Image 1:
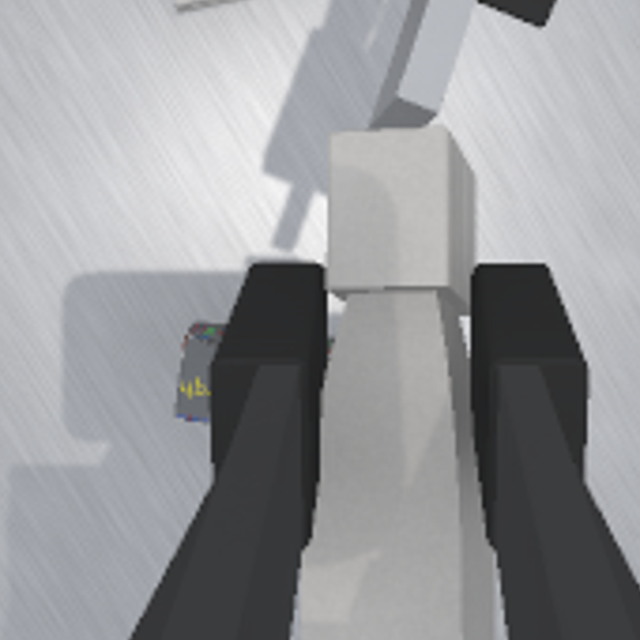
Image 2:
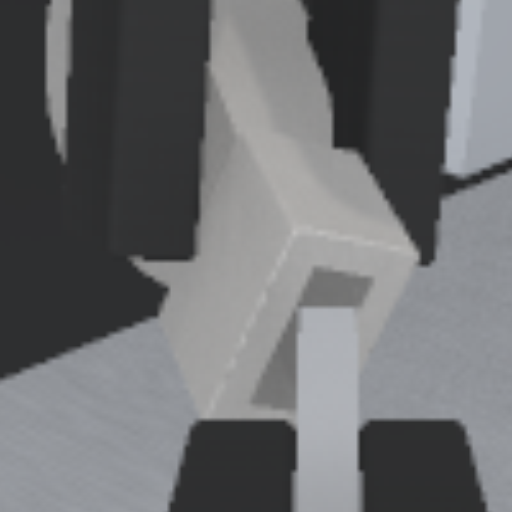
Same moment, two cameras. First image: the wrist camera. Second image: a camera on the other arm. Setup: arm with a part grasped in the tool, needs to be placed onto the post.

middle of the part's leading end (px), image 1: [405, 154]
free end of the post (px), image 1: [401, 121]
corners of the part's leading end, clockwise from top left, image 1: [325, 130], [448, 124], [476, 175], [369, 180]
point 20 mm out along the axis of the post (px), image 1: [350, 276]
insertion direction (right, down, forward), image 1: [0.30, -0.93, 0.22]
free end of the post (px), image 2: [327, 371]
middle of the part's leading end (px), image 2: [310, 342]
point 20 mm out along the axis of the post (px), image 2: [327, 248]
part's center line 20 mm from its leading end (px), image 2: [252, 227]
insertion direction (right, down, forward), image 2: [0.00, 0.66, -0.75]
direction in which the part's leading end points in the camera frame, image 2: [0.31, 0.64, -0.71]
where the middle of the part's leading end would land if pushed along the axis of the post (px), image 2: [310, 367]
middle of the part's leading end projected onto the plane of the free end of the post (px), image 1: [415, 125]
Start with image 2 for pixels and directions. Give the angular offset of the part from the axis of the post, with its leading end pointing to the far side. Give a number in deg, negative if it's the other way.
0
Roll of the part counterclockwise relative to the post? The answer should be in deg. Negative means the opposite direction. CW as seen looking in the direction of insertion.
25
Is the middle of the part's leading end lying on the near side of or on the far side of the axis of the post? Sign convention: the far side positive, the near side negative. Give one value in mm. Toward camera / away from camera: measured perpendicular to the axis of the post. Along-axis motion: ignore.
0
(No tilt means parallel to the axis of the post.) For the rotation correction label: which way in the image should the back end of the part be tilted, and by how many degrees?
Right, 18°
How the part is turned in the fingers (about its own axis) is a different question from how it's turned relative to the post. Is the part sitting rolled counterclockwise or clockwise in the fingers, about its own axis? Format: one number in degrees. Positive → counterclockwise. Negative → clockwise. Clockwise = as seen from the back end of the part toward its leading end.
11
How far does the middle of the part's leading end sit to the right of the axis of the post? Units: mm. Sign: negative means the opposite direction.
-2
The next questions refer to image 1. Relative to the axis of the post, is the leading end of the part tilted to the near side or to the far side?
near side
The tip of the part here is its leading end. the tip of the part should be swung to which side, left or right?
right
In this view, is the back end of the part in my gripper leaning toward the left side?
No
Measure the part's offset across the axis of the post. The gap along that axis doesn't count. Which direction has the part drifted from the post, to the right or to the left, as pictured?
It has drifted to the right.
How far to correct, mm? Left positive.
2 mm
